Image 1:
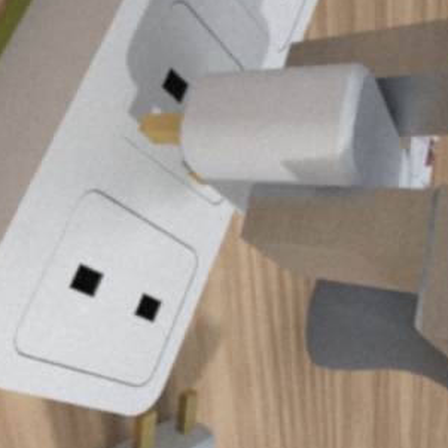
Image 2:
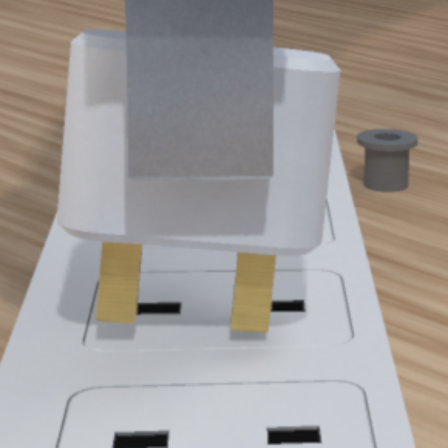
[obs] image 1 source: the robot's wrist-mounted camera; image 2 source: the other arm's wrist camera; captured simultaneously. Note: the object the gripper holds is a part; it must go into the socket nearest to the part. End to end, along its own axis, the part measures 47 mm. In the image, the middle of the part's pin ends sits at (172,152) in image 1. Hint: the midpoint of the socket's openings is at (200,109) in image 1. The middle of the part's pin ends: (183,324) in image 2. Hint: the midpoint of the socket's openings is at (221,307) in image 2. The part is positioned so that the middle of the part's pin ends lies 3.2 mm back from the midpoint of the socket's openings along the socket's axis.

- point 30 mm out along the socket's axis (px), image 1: (306,117)
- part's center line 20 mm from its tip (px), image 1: (249,155)
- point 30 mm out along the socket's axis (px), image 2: (220,146)
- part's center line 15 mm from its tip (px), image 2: (191,237)
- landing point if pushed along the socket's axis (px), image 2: (183,342)
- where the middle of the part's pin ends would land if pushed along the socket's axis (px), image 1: (162,150)

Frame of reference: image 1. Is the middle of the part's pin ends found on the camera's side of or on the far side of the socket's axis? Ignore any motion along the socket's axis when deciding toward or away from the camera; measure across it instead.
camera's side

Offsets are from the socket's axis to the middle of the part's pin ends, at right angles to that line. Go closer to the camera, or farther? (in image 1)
Farther.

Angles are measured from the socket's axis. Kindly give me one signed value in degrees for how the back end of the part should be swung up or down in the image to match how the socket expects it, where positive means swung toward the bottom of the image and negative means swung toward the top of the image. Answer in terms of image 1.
+4°

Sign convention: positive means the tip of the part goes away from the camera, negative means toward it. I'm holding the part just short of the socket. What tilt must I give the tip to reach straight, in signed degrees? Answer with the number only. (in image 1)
8

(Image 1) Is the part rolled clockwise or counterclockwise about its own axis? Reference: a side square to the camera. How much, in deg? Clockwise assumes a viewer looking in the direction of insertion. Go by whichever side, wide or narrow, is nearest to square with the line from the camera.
26° clockwise

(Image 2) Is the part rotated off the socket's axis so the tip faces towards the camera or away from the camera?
towards
